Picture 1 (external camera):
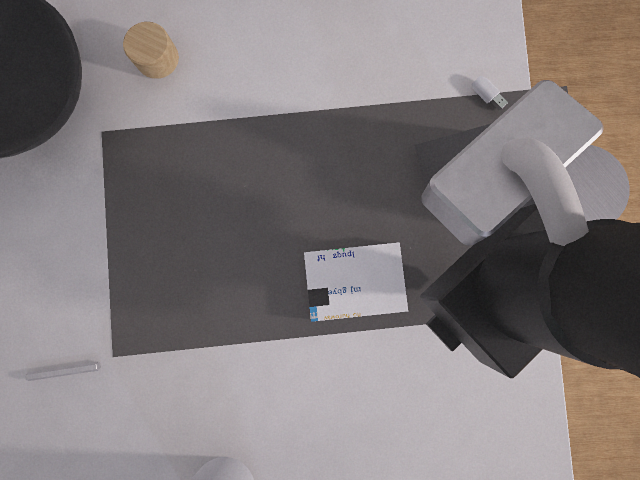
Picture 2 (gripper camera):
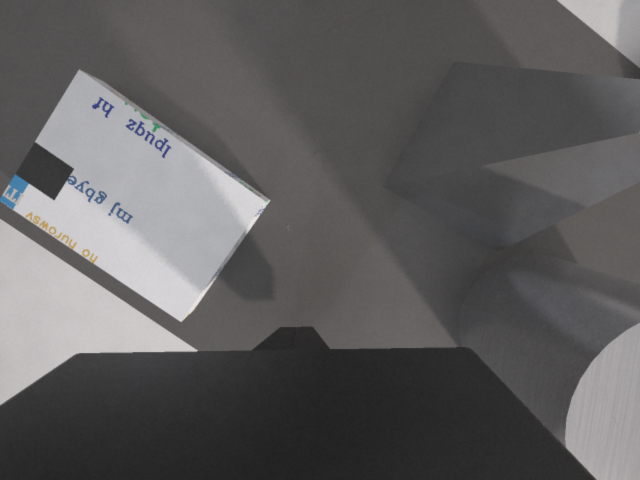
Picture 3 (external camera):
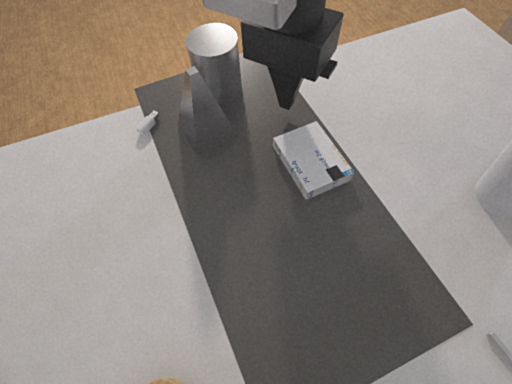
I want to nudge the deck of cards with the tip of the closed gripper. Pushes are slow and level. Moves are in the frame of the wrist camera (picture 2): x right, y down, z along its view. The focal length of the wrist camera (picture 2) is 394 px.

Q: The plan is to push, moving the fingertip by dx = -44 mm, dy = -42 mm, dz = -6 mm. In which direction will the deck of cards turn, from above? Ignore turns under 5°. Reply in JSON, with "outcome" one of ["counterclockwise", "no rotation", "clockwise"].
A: {"outcome": "no rotation"}
